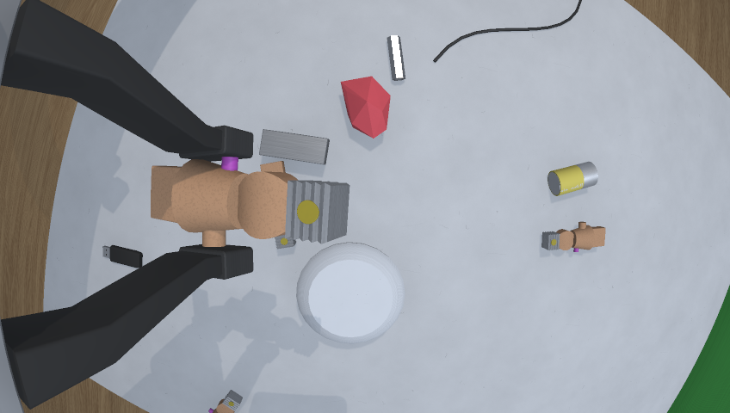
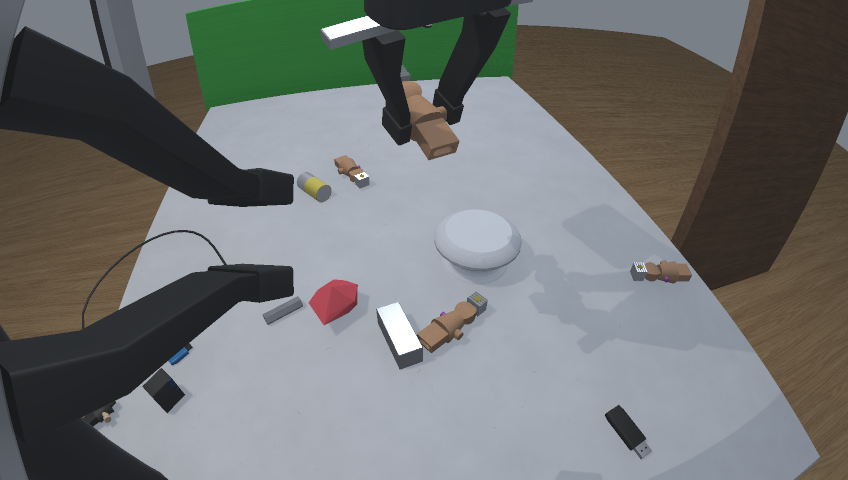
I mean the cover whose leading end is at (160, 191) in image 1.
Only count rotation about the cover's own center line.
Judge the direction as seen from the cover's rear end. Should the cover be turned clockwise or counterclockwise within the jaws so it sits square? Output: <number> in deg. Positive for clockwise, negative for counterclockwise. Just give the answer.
3.2
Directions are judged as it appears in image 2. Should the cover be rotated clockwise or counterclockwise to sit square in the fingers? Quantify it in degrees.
3.2° counterclockwise
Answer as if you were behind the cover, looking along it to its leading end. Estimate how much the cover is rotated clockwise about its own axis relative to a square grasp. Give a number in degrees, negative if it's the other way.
-3.2
